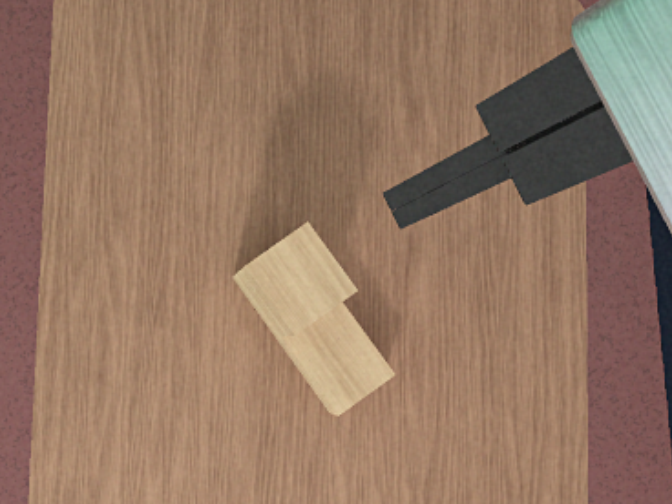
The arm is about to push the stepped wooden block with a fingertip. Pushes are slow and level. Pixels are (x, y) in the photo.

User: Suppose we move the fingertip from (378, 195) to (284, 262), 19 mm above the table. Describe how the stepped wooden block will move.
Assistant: It slides, and turns counterclockwise by about 20° (seen from above).

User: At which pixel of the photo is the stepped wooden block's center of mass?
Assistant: (303, 305)

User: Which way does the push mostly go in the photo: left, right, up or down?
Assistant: left
